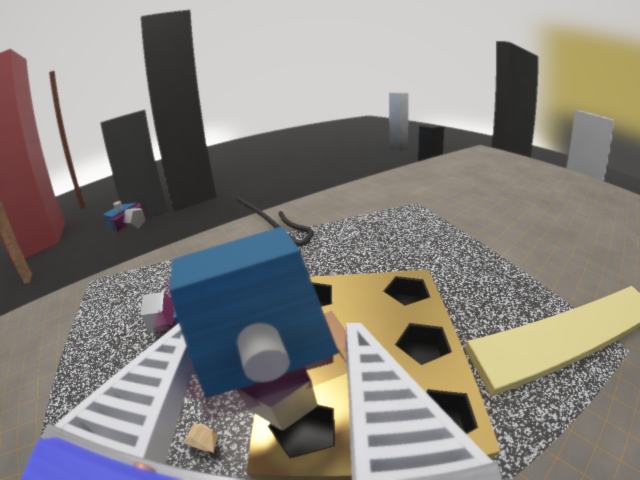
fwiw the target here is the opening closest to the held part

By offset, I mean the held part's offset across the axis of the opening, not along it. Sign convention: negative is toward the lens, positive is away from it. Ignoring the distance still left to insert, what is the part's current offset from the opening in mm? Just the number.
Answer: 4.2
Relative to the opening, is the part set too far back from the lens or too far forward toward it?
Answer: Too far back from the lens, 4.2 mm.
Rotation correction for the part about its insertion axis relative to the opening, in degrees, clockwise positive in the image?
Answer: +22
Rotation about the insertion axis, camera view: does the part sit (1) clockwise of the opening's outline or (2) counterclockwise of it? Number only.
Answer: 2
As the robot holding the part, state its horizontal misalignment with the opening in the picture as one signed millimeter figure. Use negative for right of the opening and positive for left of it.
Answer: +5.1 mm
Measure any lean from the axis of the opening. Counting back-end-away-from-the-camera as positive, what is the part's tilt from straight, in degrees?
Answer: 2 degrees
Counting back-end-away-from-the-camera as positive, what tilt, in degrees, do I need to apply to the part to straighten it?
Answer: -2 degrees
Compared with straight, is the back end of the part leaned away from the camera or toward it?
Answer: Away from the camera
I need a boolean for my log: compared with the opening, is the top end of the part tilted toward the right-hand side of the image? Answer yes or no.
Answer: no
